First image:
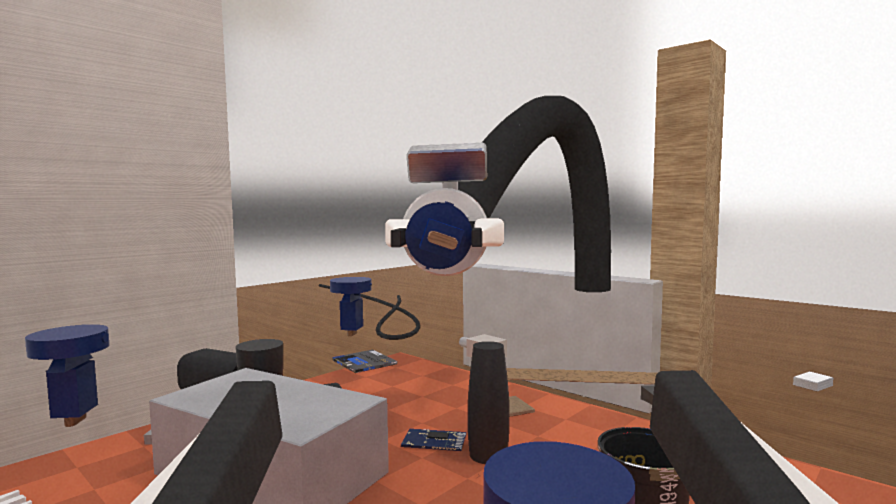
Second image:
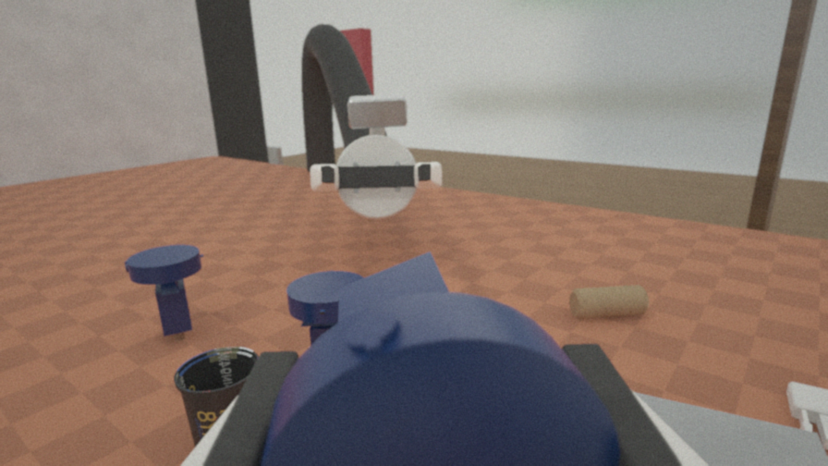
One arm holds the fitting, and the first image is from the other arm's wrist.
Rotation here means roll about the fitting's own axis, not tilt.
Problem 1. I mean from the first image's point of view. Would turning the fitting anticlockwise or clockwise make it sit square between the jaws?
anticlockwise
